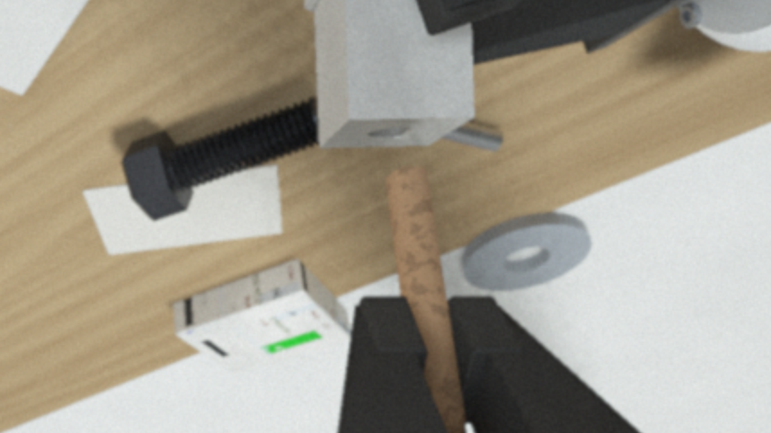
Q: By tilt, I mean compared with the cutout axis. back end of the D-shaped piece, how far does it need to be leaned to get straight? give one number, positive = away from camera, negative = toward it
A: +26°
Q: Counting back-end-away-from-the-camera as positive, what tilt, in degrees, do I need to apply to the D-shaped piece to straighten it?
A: 26 degrees
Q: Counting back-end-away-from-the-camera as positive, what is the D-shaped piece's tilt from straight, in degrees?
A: -26 degrees
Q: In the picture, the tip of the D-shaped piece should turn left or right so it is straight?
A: right
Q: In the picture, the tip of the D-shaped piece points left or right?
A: left
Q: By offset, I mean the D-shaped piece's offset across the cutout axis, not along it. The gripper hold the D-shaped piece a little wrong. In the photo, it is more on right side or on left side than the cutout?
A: Right side
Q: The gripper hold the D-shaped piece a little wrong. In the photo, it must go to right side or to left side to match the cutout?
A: Left side
